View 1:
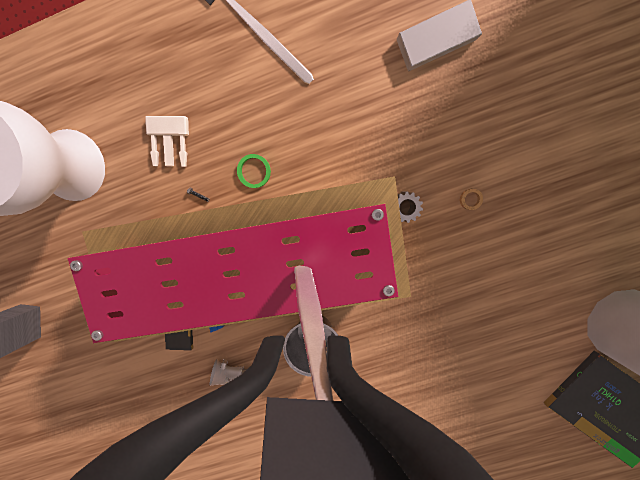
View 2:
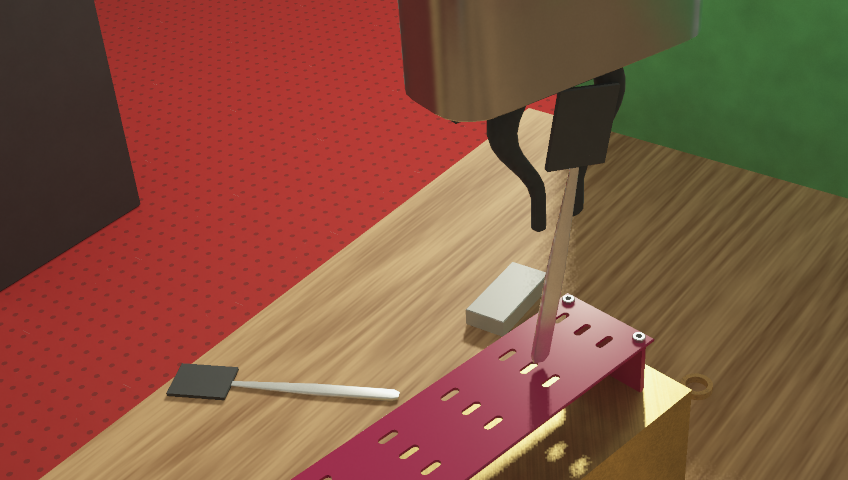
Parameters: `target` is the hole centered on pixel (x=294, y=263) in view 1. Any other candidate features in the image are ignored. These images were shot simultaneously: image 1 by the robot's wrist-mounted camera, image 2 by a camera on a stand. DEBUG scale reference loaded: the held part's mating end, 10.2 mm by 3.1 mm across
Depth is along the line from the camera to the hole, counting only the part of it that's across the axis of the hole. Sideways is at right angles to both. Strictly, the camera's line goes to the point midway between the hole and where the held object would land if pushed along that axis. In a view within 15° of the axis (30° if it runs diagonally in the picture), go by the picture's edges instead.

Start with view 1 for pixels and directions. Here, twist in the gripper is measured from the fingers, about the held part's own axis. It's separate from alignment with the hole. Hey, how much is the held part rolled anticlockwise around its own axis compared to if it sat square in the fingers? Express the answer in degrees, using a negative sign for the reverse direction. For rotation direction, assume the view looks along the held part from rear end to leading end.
-10
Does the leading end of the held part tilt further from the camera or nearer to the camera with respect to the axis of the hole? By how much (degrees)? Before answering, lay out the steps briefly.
Leading end at (302, 267)
50 mm back along its center line: (308, 302)
If it were straight, that would be at (292, 295)
The difference has a component of 1.3 px further from the camera
At about 2.14 px/mm, that's 1.3 / 2.14 = 0.6 mm
Its rear end leans asin(0.6 / 50) = 1° that way, so its leading end points nearer to the camera
=> nearer, 1 degree
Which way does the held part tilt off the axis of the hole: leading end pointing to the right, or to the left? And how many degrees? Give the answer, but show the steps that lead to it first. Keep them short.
Leading end at (302, 267)
50 mm back along its center line: (308, 302)
If it were straight, that would be at (292, 295)
The difference has a component of 17.4 px to the right
At about 2.24 px/mm, that's 17.4 / 2.24 = 7.8 mm
Its rear end leans asin(7.8 / 50) = 9° that way, so its leading end points to the left
=> left, 9 degrees
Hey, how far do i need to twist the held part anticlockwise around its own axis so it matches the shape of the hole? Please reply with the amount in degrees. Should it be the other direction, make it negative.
+18
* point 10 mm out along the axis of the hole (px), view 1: (293, 267)
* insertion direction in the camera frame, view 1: [0.04, -0.16, 0.99]
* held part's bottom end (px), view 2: (538, 361)
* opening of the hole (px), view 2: (528, 367)
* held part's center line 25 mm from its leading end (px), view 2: (546, 320)
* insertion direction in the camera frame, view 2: [0.06, 0.83, 0.56]
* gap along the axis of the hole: 2.6 mm
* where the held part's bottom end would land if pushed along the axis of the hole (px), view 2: (538, 365)
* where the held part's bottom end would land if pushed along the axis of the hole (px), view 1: (302, 266)
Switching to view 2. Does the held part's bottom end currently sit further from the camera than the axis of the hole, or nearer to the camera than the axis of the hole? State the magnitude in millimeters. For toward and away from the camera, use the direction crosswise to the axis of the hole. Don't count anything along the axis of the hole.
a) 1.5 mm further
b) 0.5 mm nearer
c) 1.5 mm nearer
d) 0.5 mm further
a
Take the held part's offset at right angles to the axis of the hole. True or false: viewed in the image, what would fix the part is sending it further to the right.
False
